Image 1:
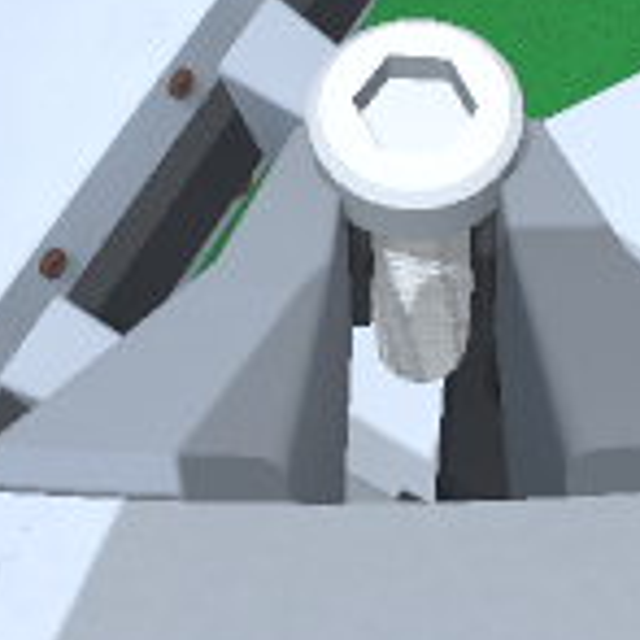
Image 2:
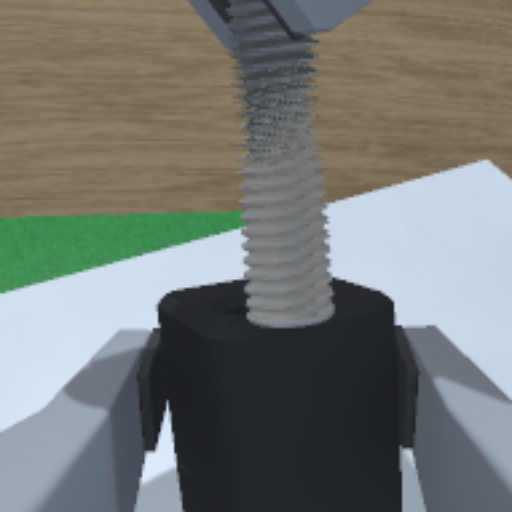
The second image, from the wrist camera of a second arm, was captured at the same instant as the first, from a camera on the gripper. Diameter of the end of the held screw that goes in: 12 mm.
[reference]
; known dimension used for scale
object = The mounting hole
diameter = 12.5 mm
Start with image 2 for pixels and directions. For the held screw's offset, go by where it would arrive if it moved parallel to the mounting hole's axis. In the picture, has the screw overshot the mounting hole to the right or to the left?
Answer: It has overshot to the right.
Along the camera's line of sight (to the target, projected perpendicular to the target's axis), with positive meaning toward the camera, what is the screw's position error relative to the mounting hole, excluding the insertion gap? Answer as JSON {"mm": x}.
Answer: {"mm": 15.7}
